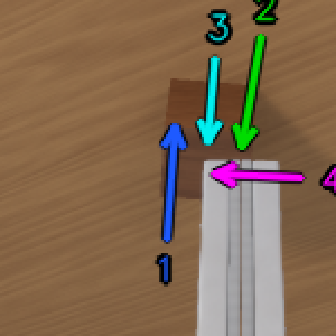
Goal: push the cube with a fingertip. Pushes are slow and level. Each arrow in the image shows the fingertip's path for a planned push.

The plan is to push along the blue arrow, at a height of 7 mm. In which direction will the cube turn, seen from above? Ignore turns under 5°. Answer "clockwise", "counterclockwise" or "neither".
clockwise

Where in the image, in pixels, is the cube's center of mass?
(207, 140)

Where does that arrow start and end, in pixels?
From (167, 238) to (175, 127)
